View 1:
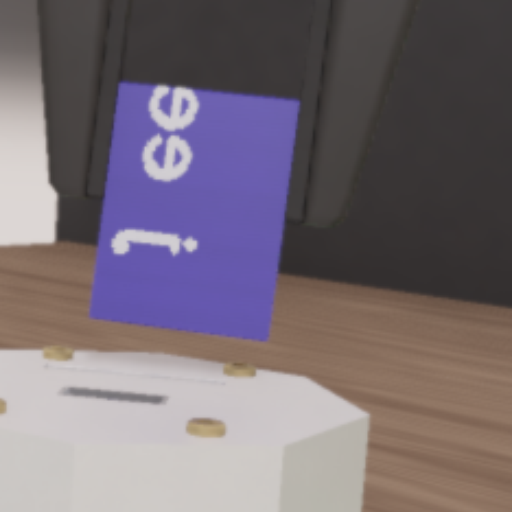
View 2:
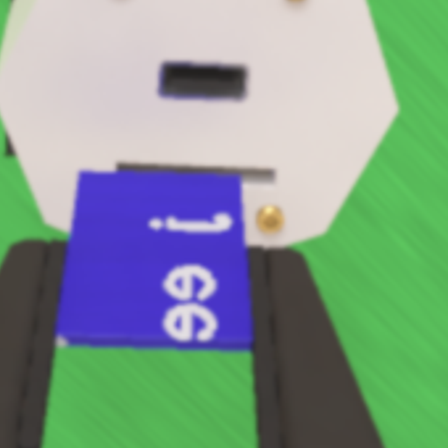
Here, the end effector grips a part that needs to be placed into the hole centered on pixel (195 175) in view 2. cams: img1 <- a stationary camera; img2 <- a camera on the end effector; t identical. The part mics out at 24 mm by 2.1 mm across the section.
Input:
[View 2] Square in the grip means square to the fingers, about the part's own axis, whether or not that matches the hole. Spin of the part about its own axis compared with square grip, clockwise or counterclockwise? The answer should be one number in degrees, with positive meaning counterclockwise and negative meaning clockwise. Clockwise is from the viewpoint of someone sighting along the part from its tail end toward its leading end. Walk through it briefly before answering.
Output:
Across its leading end, its midline runs from (78, 175) to (240, 180)
Square in the fingers, that would run from (78, 175) to (240, 180)
So it's rolled about 0°
So: 0
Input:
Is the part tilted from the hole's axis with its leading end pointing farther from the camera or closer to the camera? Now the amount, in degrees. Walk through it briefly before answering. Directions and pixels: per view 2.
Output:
If it were straight, the part would be seen about 30° from end-on
It's seen about 38° from end-on
Its tail end leans 38 - 30 = 8° farther from the camera, so its leading end points closer to the camera
So: Closer, 8°
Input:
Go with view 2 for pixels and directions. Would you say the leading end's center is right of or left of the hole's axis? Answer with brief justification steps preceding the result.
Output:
Leading end at (159, 177), hole at (195, 175)
Gap along the axis ≈ 7.2 mm
Pushed straight in, it lands at (158, 153)
Its miss has a component of 35.2 px left
Scale that way ≈ 6.46 px/mm
Offset = 35.2 / 6.46 = 5.4 mm
So: Left
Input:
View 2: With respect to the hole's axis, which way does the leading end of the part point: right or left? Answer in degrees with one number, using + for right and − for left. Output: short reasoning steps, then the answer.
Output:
Leading end at (159, 177)
30 mm back along its center line: (154, 331)
If it were straight, that would be at (168, 304)
The difference has a component of 16.9 px left
At about 8.13 px/mm, that's 16.9 / 8.13 = 2.1 mm
Its tail end leans asin(2.1 / 30) = 4° that way, so its leading end points right
So: 4
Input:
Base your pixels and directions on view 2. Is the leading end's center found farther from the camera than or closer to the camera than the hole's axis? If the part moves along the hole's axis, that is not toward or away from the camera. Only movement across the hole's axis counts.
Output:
Closer
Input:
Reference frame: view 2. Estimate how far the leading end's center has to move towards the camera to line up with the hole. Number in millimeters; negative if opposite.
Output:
-4.4
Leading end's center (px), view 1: (177, 329)
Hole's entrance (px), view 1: (134, 374)
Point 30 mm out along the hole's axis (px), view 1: (147, 155)
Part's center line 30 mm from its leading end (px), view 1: (207, 106)
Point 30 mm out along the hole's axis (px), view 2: (210, 294)
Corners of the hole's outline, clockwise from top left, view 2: (115, 163), (276, 169), (274, 186), (114, 180)
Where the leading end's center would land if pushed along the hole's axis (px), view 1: (174, 382)
